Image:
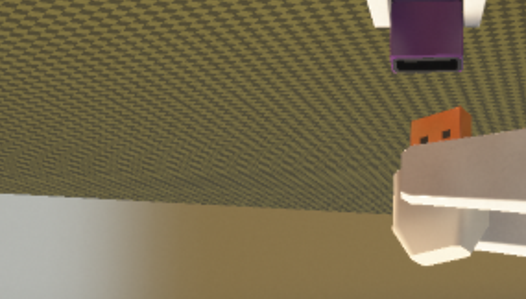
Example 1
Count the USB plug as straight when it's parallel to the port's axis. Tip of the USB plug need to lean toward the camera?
Yes
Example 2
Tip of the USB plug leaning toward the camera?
No
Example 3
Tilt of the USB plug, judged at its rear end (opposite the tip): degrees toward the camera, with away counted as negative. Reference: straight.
7°
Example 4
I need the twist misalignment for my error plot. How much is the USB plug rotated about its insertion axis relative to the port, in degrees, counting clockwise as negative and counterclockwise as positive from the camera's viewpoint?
29°
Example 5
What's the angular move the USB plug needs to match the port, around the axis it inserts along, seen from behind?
29 degrees clockwise
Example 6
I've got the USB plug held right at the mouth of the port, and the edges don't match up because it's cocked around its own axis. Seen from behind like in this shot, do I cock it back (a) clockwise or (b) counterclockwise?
a
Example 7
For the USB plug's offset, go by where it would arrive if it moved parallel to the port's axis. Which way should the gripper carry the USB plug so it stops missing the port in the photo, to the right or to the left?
It should carry it to the left.
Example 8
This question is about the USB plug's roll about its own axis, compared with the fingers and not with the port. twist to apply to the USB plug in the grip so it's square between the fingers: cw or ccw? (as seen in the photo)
cw
